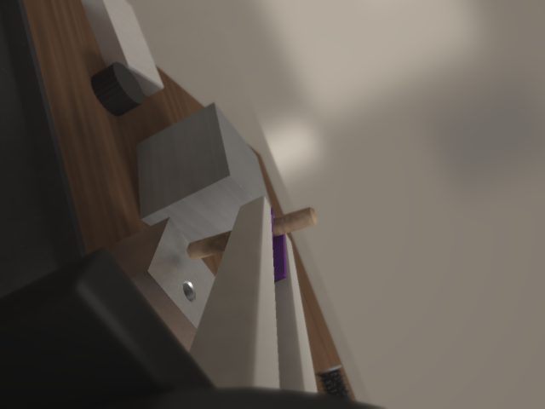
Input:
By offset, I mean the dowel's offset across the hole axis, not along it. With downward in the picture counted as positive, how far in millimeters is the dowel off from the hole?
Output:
-12 mm
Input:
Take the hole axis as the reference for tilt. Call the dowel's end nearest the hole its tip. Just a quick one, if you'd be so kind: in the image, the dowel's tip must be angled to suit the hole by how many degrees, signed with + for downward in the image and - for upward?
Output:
+8°
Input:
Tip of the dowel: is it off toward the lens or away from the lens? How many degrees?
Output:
Toward the lens, 3°
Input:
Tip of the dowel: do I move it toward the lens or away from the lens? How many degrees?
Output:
Away from the lens, 3°
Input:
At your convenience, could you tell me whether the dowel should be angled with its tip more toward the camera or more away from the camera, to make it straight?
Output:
Away
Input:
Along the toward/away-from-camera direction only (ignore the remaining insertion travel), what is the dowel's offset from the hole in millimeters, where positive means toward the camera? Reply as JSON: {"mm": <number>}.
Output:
{"mm": -6}
